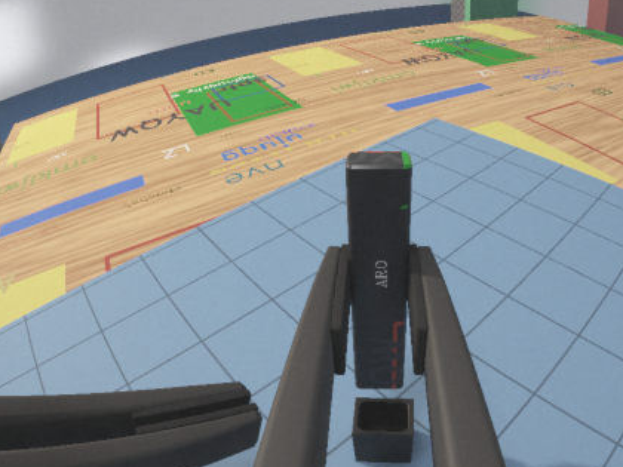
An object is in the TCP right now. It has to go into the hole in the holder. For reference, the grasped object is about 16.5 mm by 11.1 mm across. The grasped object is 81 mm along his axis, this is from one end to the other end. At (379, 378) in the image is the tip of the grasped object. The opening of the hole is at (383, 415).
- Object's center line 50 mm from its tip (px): (379, 260)
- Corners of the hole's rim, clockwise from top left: (359, 400), (408, 402), (408, 431), (357, 429)
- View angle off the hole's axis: 30°
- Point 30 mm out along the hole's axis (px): (382, 367)
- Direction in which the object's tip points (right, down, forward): [0.01, 0.90, 0.44]
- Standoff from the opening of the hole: 11 mm
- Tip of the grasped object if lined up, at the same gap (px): (383, 399)
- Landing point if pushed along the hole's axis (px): (379, 395)
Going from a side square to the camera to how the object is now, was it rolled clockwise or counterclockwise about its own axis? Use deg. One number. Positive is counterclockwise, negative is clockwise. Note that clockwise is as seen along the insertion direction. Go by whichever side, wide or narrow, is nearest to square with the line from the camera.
0
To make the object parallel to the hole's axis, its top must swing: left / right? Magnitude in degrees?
Left, 1°
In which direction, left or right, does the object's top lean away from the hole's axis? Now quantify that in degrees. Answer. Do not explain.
Right, 1°
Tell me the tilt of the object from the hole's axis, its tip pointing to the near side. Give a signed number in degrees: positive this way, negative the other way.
7
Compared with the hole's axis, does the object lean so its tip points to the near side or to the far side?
Near side
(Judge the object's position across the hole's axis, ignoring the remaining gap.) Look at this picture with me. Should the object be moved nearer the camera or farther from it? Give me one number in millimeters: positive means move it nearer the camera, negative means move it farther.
+9 mm
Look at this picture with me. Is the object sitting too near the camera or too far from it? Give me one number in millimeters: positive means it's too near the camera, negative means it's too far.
-9 mm
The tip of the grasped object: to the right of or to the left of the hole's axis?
Left
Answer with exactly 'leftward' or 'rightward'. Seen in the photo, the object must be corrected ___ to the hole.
rightward
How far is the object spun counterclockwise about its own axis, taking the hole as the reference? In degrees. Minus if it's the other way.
3
